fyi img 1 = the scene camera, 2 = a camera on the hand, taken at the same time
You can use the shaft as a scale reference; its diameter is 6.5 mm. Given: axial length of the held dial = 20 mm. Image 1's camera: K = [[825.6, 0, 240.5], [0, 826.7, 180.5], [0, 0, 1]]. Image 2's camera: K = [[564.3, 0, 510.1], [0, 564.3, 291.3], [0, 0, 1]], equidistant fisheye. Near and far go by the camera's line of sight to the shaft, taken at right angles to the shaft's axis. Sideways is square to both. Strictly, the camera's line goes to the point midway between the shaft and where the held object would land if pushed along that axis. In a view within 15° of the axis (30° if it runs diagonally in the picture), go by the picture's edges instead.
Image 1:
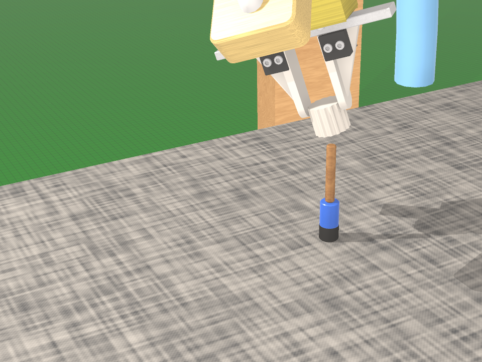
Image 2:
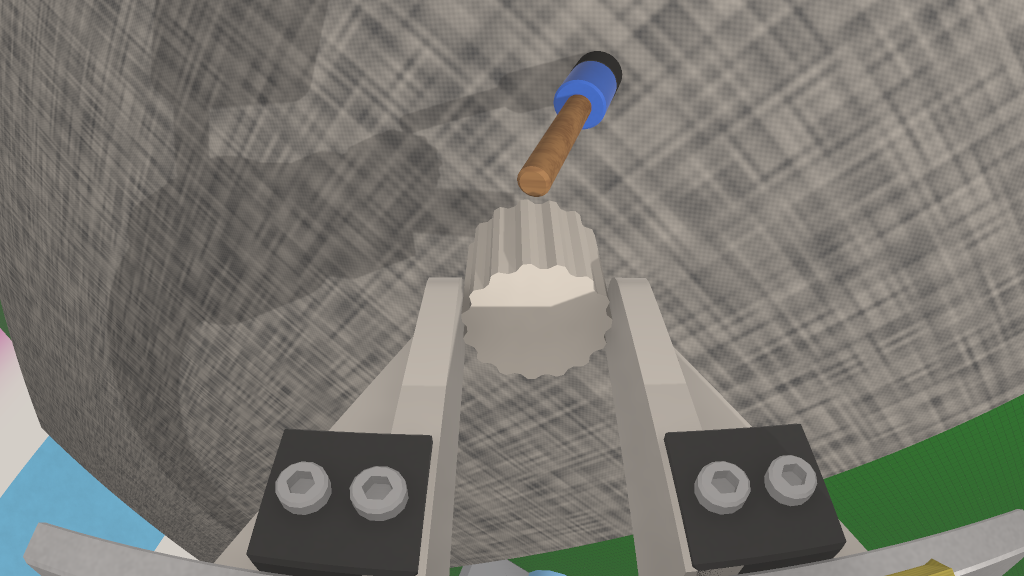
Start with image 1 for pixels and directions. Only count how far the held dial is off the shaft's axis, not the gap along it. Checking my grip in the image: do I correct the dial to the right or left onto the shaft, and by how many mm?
Left, 0.9 mm
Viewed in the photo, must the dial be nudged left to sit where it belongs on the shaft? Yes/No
Yes
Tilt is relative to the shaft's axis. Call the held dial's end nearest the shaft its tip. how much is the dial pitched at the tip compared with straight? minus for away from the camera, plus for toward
+2°
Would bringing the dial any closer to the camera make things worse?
No
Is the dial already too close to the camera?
No
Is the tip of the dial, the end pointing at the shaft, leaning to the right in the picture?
Yes
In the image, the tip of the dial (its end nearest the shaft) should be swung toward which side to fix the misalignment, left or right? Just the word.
left
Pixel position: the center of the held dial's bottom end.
[333, 129]
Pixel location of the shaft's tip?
[331, 144]
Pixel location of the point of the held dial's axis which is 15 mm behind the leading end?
[326, 109]
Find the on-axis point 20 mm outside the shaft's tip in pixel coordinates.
[332, 116]
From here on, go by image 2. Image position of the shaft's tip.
[532, 183]
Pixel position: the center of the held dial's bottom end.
[533, 256]
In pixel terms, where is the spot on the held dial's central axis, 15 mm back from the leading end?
[536, 307]
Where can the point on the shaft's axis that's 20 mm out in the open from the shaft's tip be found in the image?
[497, 243]
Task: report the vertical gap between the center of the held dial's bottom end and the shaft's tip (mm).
6.1 mm
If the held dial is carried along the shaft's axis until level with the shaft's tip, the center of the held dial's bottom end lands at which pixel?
[541, 238]
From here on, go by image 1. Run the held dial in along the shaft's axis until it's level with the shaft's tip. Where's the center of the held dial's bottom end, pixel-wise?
[332, 138]
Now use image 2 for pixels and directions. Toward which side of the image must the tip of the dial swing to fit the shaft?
Right
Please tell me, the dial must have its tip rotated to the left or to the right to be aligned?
To the right.
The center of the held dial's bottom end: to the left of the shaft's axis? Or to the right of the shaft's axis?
right
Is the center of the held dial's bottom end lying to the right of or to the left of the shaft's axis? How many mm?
right, 6.4 mm
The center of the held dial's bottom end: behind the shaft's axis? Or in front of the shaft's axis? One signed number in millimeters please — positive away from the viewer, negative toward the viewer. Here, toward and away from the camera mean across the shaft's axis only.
10.3
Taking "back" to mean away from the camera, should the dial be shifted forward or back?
forward
